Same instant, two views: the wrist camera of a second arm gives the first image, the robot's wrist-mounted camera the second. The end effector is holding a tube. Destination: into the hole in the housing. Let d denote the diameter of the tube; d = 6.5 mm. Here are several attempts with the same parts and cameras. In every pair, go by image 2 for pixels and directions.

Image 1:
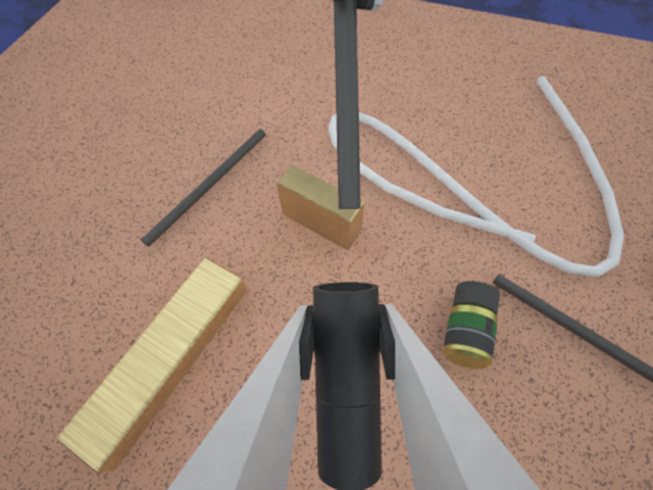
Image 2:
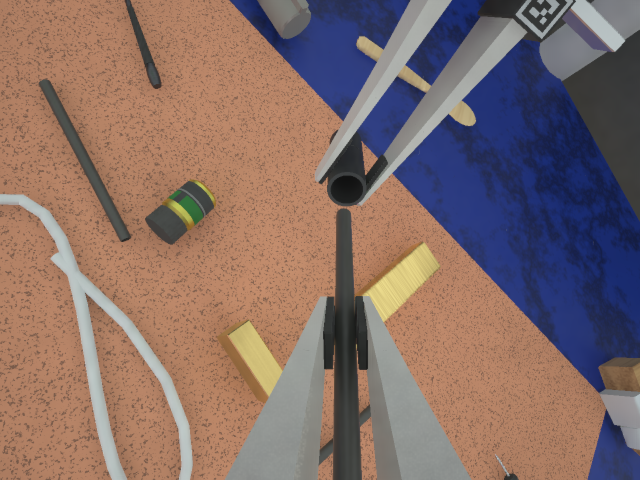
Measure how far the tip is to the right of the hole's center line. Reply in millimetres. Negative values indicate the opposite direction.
-1.7
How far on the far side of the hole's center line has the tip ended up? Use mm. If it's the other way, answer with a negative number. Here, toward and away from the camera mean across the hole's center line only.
-0.6
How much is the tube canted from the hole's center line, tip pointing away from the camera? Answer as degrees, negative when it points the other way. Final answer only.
0
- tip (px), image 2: (343, 214)

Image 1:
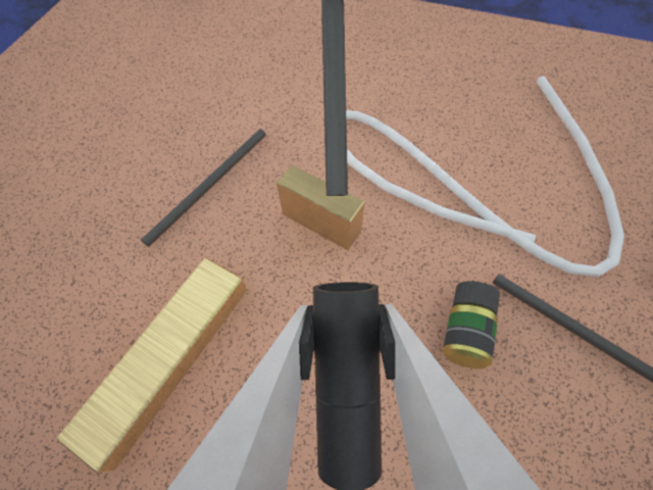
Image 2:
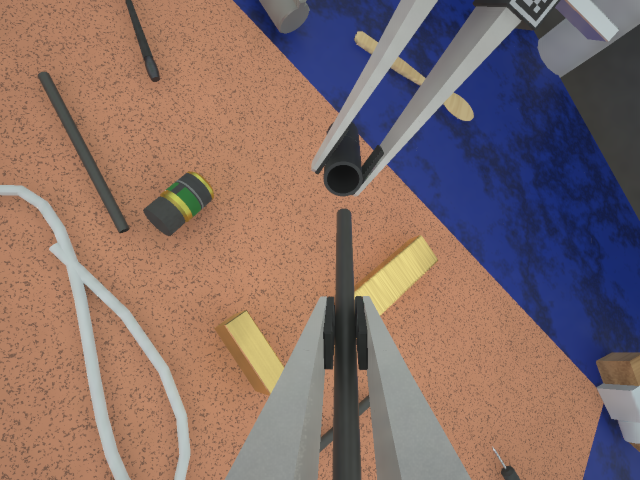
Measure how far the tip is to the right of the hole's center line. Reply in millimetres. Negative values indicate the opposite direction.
0.2
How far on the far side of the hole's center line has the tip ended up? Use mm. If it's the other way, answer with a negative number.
2.8
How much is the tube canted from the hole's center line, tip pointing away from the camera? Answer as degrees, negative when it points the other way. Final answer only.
0
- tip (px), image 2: (343, 214)

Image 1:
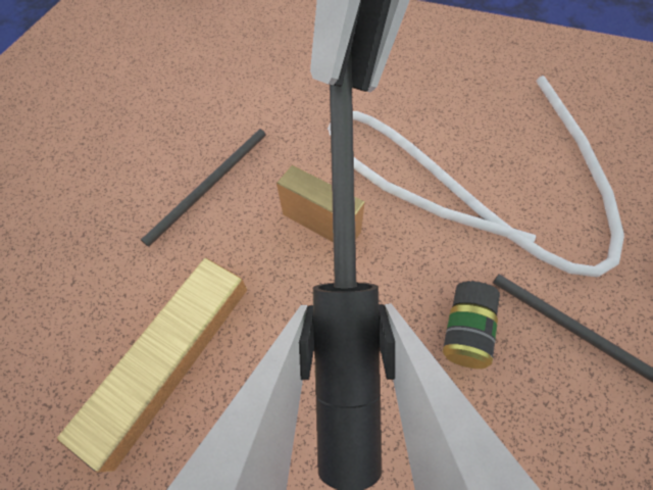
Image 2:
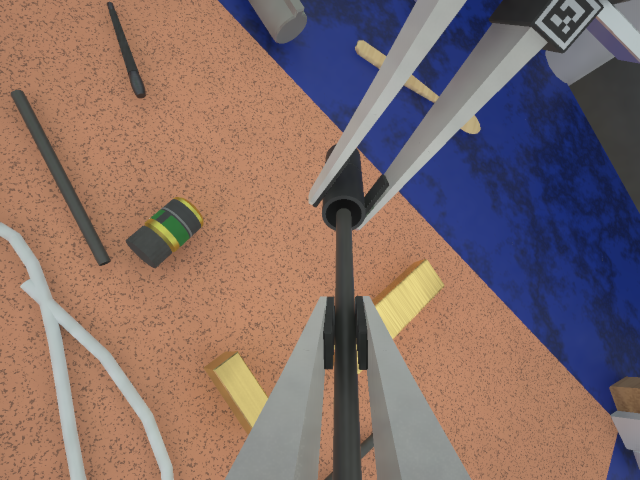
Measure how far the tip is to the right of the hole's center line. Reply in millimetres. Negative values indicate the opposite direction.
0.0
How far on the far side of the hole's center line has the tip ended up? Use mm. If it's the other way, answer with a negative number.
0.0
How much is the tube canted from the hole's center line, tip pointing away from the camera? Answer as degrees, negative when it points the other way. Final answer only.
0
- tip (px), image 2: (343, 214)

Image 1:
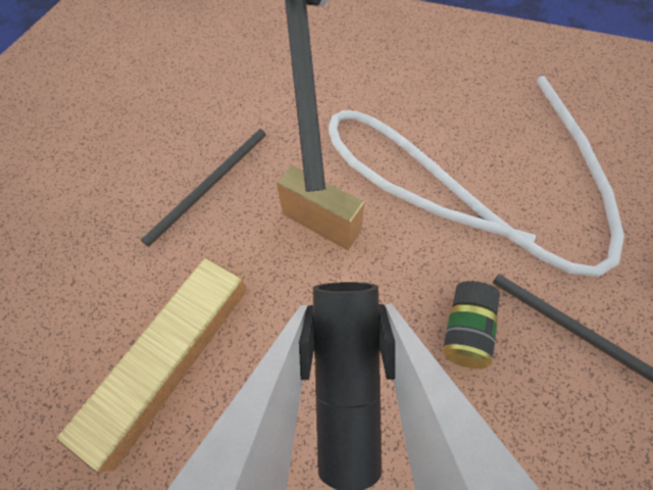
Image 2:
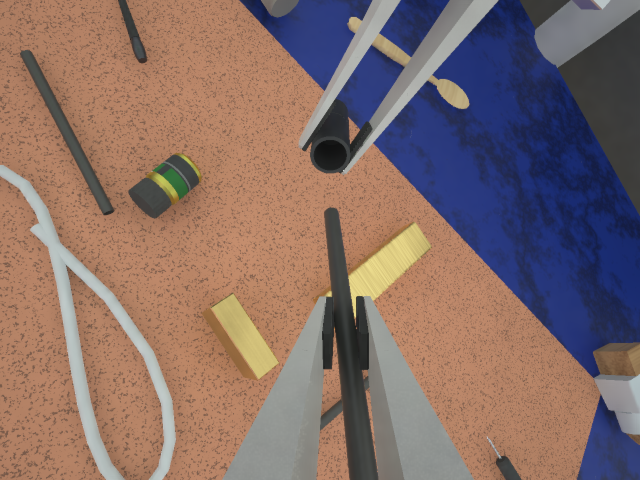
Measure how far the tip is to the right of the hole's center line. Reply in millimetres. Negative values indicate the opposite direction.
1.5
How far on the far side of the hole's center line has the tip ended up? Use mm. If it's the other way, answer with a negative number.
13.8
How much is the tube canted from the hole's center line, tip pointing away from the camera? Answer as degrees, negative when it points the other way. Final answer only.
0
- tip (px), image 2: (331, 213)

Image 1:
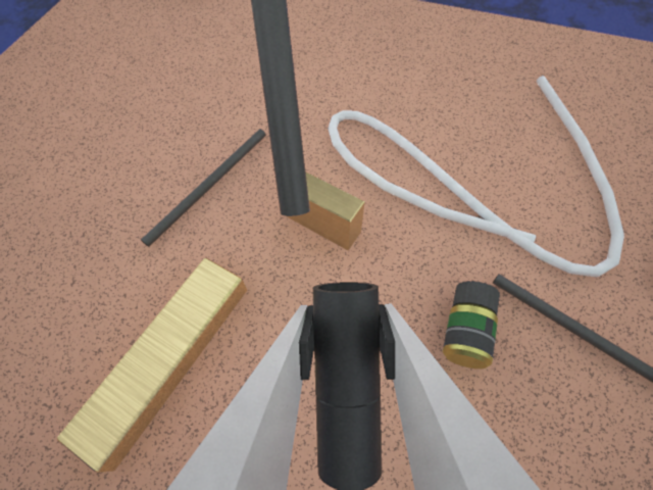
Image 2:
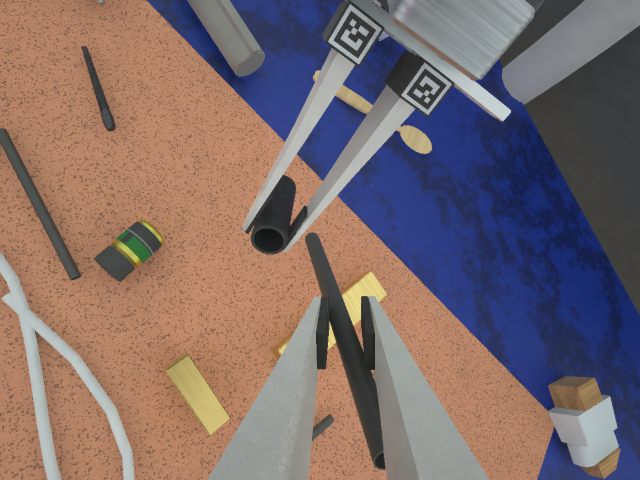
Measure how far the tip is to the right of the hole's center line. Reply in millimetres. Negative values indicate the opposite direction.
20.5
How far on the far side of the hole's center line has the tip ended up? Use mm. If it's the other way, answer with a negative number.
-22.1
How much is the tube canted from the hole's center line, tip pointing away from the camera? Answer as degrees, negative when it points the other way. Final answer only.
14
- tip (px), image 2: (312, 238)
